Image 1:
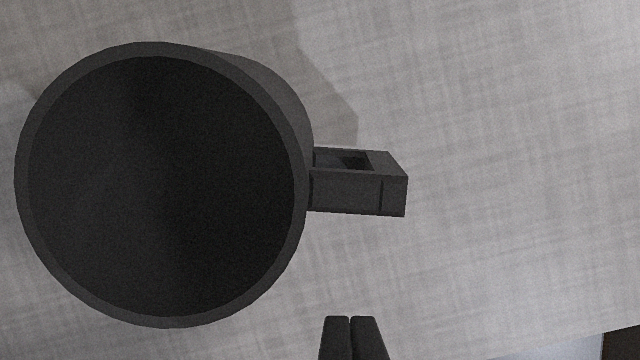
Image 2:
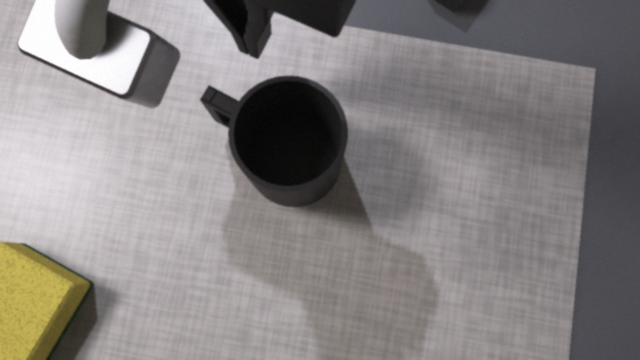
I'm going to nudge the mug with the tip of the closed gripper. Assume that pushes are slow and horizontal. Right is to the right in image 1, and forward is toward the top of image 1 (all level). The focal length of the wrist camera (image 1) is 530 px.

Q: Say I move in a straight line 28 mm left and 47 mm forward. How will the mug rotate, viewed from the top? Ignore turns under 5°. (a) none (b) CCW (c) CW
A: b
